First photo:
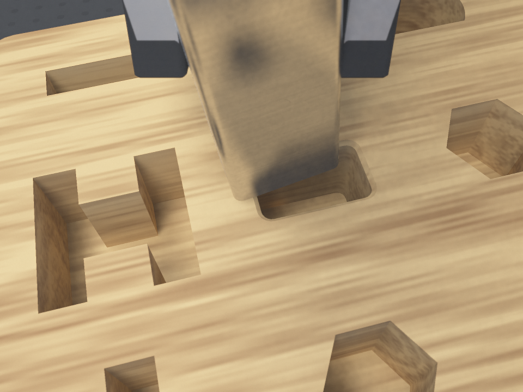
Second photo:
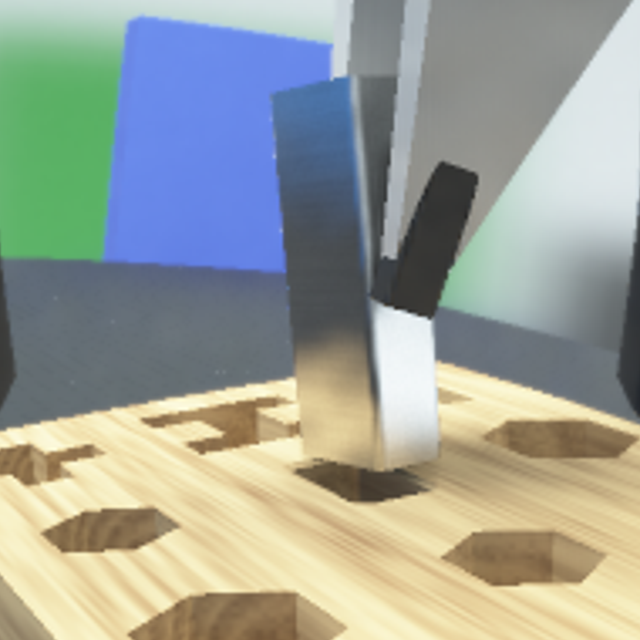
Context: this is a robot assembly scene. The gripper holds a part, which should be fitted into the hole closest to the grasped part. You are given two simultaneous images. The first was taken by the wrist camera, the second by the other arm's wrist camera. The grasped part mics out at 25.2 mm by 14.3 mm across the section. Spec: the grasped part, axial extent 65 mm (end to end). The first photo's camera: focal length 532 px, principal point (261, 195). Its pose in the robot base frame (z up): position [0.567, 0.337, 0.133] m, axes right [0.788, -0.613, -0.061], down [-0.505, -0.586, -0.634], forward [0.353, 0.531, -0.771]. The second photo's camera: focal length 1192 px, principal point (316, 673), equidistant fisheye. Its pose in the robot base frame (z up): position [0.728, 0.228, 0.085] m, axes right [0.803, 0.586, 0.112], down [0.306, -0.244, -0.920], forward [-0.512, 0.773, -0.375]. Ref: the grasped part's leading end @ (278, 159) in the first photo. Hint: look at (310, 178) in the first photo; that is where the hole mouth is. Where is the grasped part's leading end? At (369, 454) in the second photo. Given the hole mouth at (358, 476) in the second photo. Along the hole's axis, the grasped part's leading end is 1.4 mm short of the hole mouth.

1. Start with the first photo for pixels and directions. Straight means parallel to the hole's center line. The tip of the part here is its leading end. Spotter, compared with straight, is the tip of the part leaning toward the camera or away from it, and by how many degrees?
Away from the camera, 2°
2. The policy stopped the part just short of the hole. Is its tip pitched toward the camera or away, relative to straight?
Its tip is pitched away from the camera.
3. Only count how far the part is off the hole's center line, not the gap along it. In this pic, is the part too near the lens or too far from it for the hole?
Too far
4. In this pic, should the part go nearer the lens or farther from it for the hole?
Nearer
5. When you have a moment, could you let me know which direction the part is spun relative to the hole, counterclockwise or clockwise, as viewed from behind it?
Counterclockwise
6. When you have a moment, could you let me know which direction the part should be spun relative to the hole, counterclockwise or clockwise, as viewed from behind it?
Clockwise
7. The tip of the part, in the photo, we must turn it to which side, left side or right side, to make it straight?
left
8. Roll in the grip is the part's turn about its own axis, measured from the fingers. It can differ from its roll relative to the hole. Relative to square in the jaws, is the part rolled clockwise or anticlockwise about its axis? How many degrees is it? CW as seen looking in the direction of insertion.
19° anticlockwise
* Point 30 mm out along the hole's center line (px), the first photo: (320, 90)
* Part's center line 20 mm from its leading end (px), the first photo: (269, 105)
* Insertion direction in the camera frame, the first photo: [0.02, 0.50, 0.87]
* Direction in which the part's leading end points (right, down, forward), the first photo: [0.11, 0.47, 0.87]
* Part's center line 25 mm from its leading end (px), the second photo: (359, 315)
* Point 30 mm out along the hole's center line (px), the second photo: (354, 303)
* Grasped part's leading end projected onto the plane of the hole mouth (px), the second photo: (369, 462)
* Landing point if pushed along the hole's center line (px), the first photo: (278, 163)
